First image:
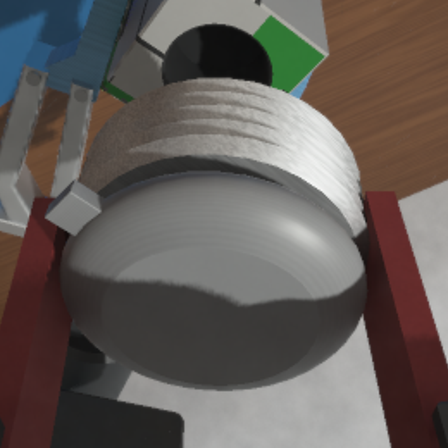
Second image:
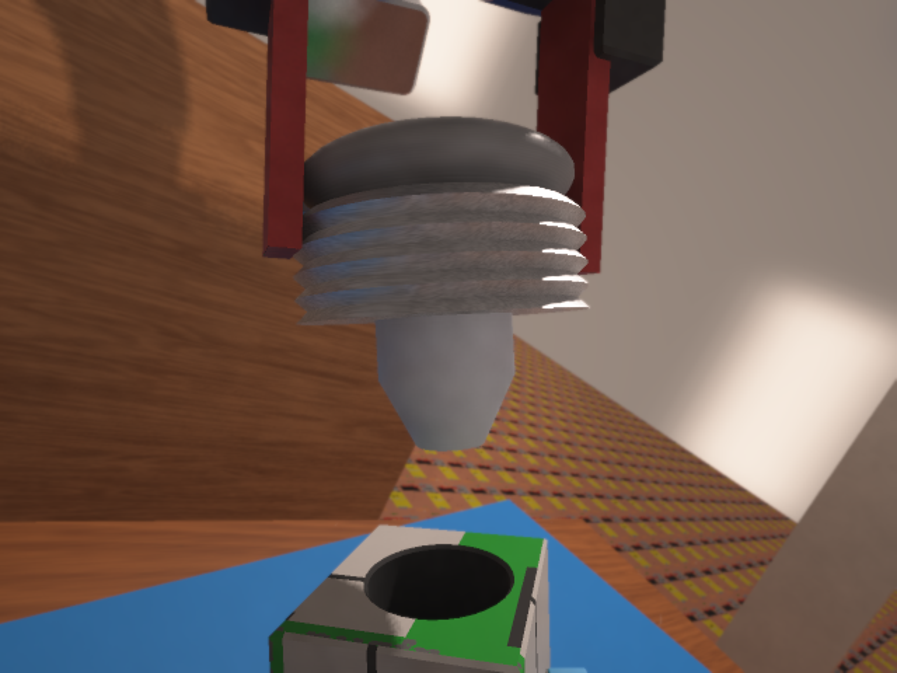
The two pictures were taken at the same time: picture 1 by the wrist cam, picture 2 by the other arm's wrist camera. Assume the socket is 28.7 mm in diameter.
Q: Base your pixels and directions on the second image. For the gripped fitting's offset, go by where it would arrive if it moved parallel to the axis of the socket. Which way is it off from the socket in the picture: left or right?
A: Right

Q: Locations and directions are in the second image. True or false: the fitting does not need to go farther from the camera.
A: True

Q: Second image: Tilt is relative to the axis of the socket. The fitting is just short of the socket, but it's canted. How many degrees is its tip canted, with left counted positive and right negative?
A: -2°

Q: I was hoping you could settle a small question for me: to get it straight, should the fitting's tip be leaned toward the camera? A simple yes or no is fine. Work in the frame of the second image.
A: No

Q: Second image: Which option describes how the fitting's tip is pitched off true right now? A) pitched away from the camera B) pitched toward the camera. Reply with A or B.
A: B

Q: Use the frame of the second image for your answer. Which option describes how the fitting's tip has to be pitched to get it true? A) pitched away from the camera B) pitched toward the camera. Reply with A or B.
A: A
